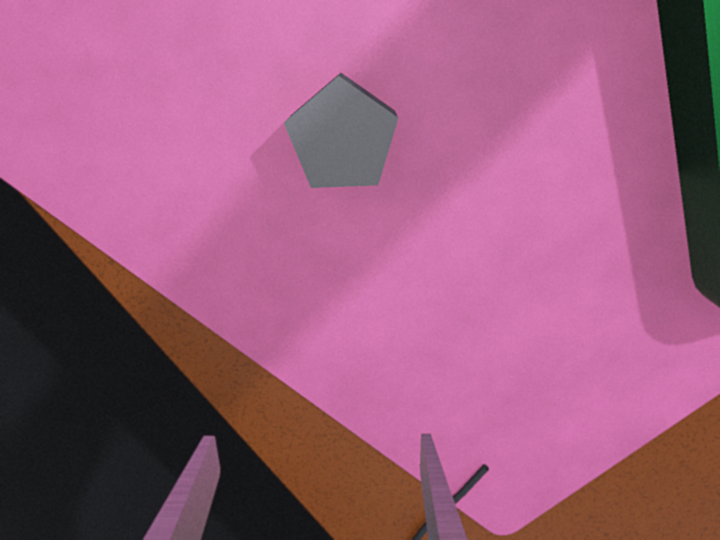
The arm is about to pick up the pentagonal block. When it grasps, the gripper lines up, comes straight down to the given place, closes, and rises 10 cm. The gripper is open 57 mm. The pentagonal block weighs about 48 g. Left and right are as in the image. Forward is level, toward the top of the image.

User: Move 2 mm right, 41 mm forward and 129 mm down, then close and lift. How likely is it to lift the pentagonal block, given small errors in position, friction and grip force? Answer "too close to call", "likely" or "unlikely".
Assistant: unlikely

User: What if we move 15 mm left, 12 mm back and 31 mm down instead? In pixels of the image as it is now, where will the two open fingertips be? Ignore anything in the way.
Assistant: [200, 414] and [365, 412]

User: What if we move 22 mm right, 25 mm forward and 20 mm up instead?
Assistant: [278, 431] and [530, 428]

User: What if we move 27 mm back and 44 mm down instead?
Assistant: [254, 422] and [404, 420]

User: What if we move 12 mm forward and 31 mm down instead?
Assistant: [237, 356] and [411, 353]
